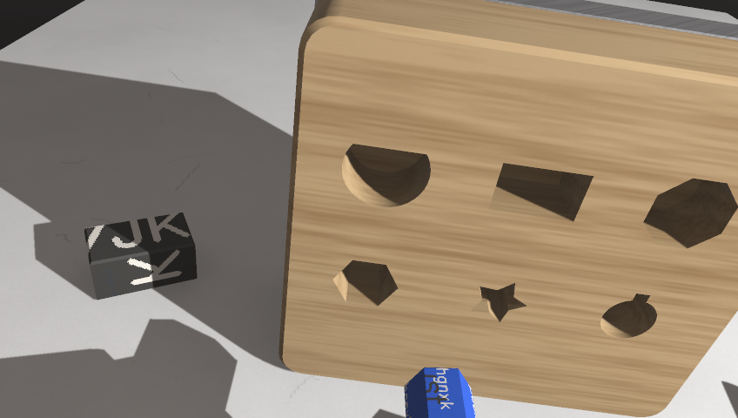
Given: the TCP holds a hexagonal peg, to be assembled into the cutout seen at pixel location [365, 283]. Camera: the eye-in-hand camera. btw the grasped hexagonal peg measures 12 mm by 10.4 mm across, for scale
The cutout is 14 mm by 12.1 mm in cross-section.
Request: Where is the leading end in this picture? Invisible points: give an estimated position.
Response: (437, 385)

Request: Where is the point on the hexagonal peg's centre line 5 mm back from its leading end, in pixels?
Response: (440, 409)

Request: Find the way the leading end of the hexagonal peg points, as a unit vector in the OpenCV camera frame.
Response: [0.00, -0.58, 0.81]

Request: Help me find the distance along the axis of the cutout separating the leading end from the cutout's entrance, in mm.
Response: 23.0 mm

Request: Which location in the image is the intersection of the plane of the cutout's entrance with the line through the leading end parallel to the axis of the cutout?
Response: (432, 295)

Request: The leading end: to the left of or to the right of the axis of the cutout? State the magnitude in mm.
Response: right, 14.1 mm

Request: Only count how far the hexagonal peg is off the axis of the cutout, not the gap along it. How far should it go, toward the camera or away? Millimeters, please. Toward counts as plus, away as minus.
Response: +2.9 mm

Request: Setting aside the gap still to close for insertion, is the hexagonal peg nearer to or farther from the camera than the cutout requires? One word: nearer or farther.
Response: farther

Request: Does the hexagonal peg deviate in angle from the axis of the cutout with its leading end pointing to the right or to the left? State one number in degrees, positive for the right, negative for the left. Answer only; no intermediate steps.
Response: -3

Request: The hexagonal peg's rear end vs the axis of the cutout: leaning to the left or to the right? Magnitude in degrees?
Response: right, 3 degrees

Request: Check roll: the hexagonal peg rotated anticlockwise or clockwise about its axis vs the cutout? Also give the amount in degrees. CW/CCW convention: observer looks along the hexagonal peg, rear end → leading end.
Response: anticlockwise, 5 degrees

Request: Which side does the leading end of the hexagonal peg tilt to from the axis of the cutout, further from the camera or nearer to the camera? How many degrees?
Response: 0 degrees
